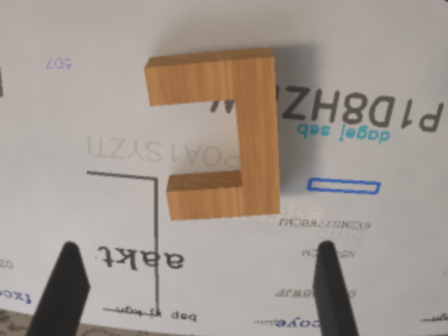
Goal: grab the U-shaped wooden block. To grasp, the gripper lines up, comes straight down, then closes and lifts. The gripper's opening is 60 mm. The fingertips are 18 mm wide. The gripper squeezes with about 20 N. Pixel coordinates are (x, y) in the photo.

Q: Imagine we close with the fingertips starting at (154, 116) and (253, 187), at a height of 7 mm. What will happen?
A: A finger hits the U-shaped wooden block on the way in.
